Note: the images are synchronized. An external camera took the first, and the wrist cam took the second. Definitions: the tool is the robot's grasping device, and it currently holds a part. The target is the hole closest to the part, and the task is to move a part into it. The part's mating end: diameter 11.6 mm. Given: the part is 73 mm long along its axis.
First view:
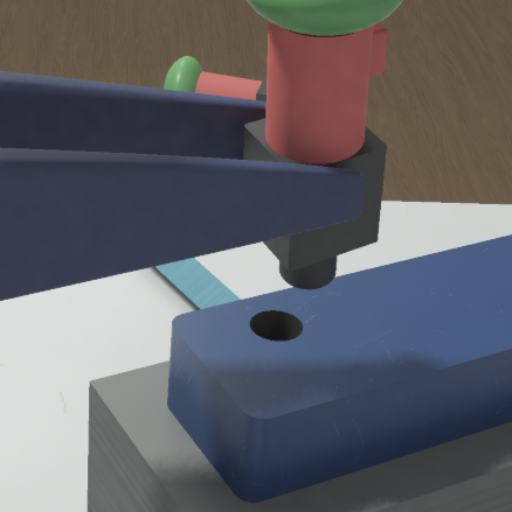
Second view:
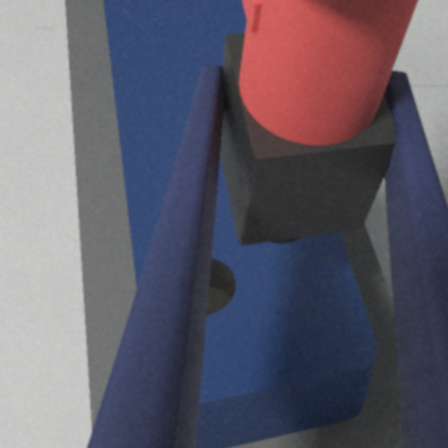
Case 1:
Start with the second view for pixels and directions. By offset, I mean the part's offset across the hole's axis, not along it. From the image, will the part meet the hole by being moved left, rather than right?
Yes

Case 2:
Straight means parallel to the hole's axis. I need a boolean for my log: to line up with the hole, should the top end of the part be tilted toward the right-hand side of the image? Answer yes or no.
no

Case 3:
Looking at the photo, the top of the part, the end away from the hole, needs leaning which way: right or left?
left

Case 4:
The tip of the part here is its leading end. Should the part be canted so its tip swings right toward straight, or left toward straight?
Right

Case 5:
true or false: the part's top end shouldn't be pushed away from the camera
false
